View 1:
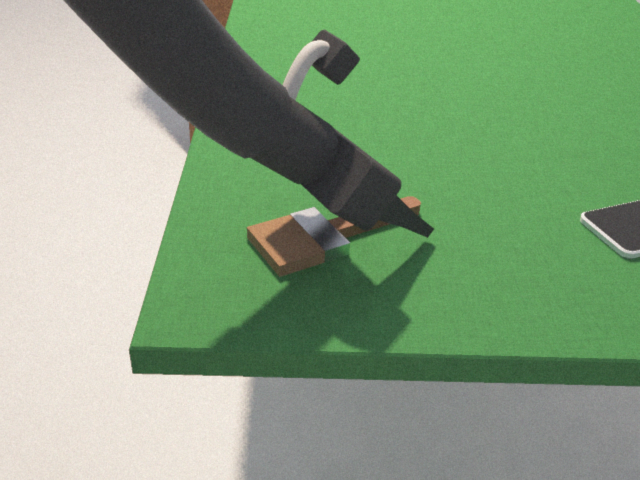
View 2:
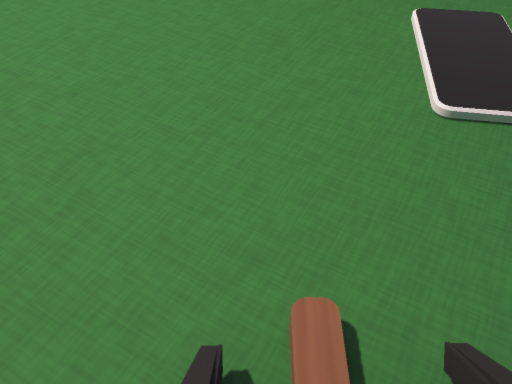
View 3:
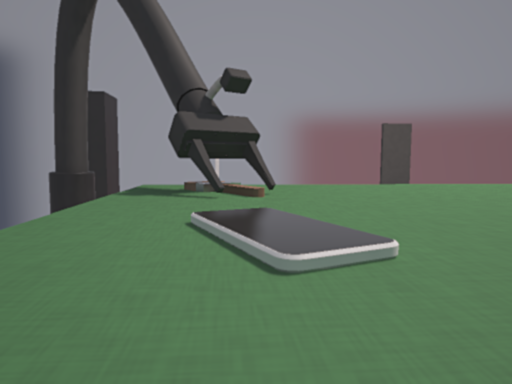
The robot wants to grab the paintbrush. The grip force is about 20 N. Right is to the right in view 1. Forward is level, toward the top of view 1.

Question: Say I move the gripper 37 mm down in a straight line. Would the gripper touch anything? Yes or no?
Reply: Yes
